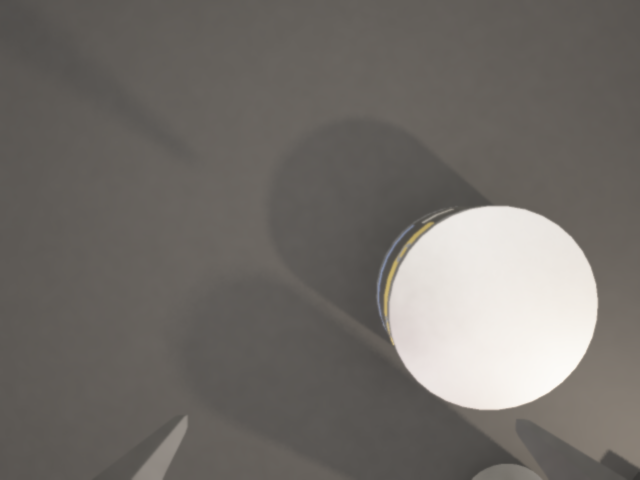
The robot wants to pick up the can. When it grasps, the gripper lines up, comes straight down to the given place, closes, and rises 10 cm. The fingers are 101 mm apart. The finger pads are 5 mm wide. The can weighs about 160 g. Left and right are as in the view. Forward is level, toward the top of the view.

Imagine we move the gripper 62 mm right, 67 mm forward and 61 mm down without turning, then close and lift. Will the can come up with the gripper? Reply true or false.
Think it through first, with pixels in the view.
Open fingertips: [366, 203] and [589, 205]
Their height above the table: 14 mm
Way in: clear.
The fingers overlap it by 21 mm from their tips.
They only catch its edge, so the first finger pushes it aside.
Answer: false

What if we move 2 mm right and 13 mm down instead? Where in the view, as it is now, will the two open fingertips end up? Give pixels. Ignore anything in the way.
[207, 398] and [501, 401]

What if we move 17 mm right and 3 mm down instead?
[244, 415] and [563, 418]
